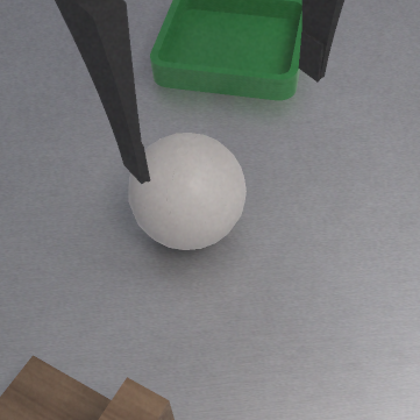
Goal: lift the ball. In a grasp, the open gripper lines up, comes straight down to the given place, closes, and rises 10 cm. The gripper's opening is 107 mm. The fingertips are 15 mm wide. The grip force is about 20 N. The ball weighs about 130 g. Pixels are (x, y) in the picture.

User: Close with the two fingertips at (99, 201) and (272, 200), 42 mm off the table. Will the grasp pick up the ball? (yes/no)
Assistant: yes
